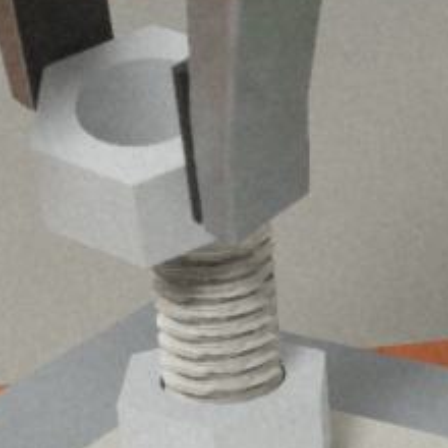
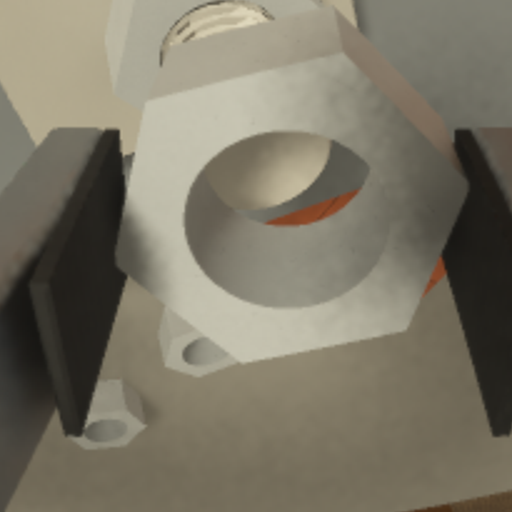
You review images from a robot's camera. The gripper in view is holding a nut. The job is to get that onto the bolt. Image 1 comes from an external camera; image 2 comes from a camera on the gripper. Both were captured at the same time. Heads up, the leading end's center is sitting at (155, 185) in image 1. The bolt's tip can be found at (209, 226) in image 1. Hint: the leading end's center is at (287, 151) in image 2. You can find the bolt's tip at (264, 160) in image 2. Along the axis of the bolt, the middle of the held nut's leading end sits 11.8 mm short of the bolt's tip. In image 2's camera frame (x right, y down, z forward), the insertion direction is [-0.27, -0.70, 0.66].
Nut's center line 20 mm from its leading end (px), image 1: (143, 103)
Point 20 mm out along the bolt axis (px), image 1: (201, 126)
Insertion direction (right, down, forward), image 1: [0.12, 0.93, 0.34]
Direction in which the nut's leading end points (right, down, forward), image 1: [0.19, 0.73, 0.66]
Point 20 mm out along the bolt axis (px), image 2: (298, 250)
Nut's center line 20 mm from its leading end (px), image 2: (286, 223)
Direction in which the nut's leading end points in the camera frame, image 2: [0.00, -0.51, 0.86]
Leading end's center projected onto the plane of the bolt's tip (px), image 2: (265, 102)
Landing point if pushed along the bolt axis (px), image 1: (161, 244)
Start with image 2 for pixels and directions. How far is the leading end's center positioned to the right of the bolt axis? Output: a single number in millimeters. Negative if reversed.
3.7
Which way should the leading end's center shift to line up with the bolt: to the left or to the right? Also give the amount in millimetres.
Left, 3.7 mm
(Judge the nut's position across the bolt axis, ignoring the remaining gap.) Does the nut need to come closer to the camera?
No.
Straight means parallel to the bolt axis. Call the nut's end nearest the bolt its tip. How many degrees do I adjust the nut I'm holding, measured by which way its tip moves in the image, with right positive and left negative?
-10.1°
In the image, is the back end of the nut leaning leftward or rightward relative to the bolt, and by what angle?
Leftward, 10.1°
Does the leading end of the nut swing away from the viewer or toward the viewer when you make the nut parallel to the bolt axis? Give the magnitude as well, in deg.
Toward, 20.0 degrees
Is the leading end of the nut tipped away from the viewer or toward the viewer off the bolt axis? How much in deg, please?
Away, 20.0 degrees
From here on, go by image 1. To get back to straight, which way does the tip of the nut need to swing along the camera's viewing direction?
Toward the camera
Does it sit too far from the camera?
No.
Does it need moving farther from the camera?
Yes.
